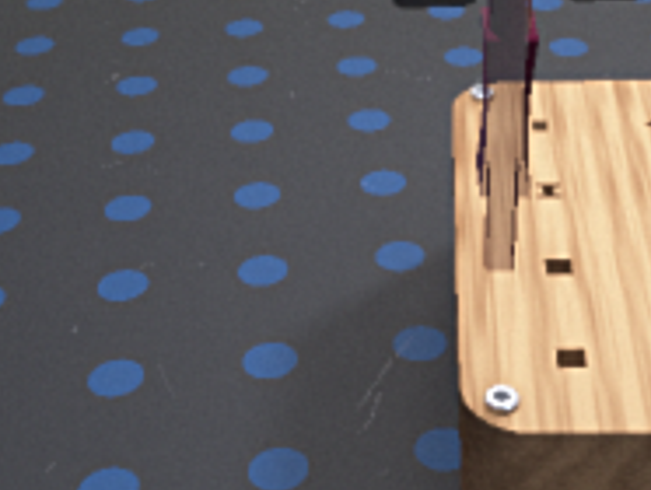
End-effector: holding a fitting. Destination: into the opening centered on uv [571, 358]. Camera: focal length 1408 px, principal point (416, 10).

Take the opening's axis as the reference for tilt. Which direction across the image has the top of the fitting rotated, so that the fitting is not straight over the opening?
Right
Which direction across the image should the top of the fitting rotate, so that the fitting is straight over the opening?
Left
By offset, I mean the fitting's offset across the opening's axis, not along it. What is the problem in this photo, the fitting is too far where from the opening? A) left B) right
A
